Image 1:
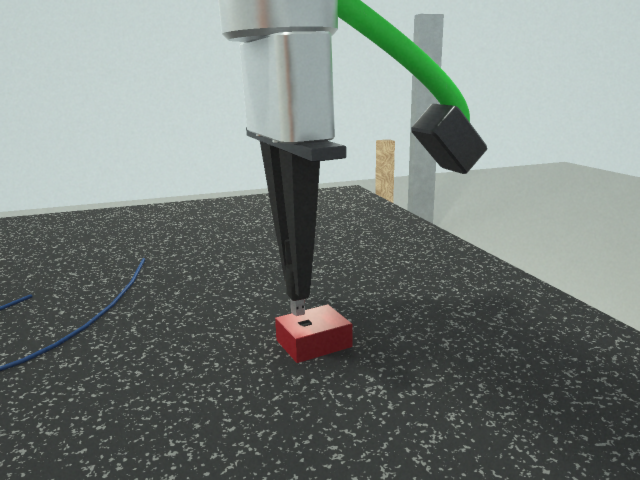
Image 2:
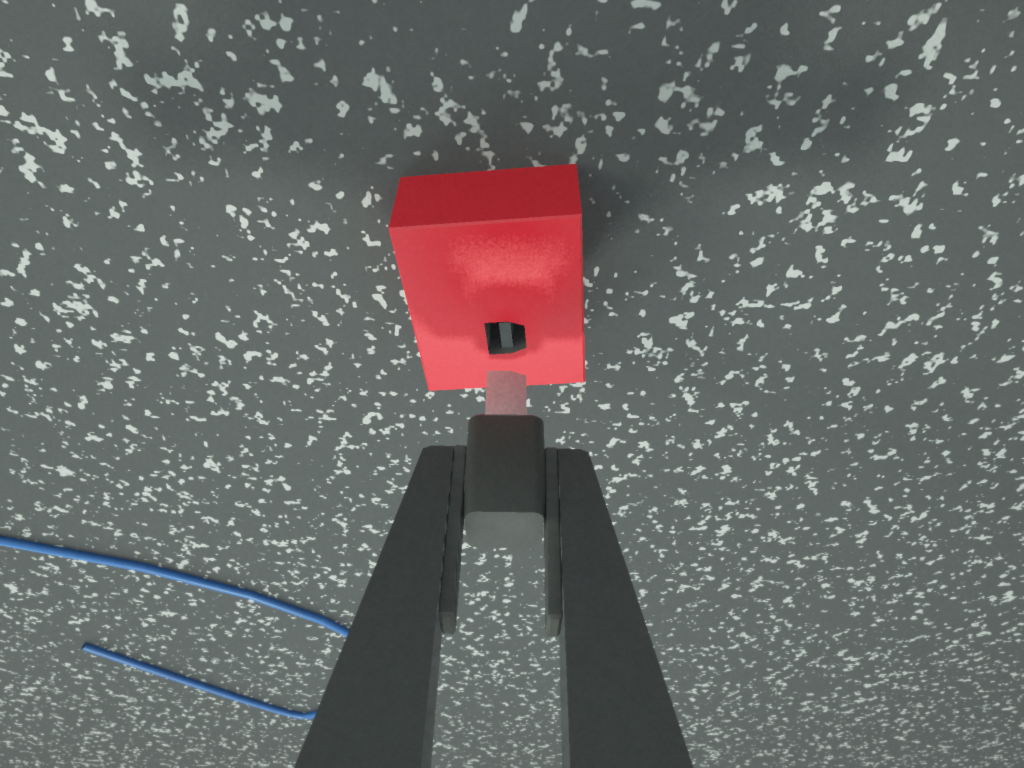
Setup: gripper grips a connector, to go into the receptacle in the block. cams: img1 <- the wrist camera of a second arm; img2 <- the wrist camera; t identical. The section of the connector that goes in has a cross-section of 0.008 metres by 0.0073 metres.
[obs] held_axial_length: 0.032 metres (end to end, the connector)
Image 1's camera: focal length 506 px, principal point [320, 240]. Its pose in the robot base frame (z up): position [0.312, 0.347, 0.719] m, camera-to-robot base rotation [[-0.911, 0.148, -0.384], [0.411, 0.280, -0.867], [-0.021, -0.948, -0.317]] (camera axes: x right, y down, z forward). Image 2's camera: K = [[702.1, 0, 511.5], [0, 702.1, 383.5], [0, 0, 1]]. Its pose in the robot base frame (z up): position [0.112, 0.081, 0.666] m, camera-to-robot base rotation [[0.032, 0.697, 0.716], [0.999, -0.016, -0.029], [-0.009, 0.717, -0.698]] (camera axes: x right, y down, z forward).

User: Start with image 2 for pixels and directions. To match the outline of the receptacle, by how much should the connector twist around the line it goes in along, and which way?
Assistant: Anticlockwise, 6°.
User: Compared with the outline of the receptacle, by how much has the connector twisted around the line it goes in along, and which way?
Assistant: Clockwise, 6°.
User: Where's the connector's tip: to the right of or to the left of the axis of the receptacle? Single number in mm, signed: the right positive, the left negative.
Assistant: 0.3
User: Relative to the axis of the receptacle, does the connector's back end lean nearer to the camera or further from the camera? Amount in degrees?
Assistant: 1 degree further
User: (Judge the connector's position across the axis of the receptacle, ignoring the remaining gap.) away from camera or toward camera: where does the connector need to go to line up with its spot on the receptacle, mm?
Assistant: toward camera, 4.4 mm
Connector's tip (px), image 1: [298, 313]
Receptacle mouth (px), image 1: [305, 323]
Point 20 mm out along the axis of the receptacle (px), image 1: [304, 294]
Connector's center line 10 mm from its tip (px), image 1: [297, 298]
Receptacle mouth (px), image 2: [506, 338]
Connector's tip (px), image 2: [506, 384]
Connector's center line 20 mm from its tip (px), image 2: [505, 470]
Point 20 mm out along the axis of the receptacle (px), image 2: [504, 415]
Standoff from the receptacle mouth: 8.2 mm
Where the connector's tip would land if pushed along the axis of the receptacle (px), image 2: [507, 354]
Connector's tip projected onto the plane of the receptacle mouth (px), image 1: [299, 324]
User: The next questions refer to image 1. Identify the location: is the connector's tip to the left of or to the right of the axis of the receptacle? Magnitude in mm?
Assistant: 4.1 mm left
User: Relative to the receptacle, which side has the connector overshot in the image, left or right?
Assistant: Left
